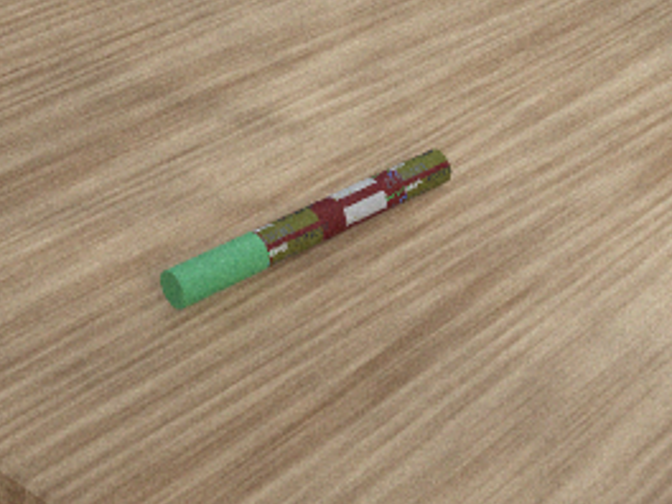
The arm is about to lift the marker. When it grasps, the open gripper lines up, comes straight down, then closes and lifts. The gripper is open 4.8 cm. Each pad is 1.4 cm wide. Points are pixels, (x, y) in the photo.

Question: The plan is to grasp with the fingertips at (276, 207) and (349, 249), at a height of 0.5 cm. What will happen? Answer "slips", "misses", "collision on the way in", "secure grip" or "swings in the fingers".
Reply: secure grip
